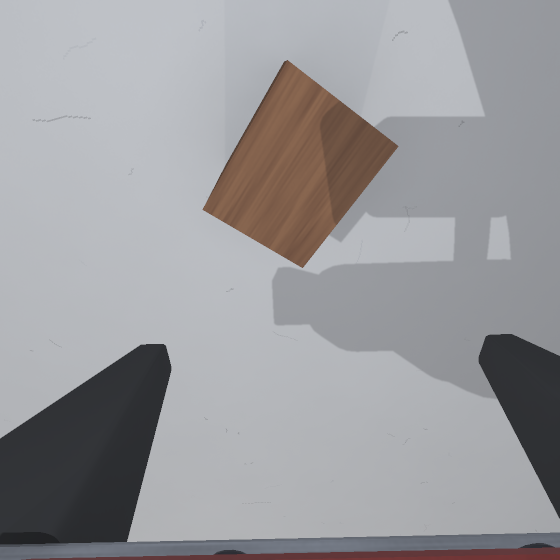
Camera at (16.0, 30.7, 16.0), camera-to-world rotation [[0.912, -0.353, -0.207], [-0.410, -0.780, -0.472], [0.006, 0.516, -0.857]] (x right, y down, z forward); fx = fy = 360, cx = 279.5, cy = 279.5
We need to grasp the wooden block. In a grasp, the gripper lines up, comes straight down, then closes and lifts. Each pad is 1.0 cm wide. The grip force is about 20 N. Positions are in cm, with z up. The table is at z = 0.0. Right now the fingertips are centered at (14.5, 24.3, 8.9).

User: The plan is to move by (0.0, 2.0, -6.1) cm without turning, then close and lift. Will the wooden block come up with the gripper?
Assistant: Yes

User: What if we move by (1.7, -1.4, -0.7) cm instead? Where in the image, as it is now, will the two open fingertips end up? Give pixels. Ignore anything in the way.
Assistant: (252, 353) and (538, 345)

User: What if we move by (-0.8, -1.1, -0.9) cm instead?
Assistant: (175, 368) and (445, 360)

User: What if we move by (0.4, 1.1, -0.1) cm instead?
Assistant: (160, 318) and (489, 308)

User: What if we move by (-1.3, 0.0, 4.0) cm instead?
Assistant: (48, 536) and (517, 526)

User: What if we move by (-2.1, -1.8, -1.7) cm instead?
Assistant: (158, 375) and (400, 368)

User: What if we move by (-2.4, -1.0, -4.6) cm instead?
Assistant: (161, 313) and (367, 307)

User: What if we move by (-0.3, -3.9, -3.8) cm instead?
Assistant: (240, 359) and (443, 353)
